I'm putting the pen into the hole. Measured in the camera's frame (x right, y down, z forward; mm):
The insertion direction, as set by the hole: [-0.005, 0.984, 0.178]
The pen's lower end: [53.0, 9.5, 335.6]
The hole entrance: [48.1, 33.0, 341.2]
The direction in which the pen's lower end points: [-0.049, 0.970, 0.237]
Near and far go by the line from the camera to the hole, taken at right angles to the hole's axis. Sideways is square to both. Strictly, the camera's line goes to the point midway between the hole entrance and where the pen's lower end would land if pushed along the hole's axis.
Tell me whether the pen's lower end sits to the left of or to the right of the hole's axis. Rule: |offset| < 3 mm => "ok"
Right

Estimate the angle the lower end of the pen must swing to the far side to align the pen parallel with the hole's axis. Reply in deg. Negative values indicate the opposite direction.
-3

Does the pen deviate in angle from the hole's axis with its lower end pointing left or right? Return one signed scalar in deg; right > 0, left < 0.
-3
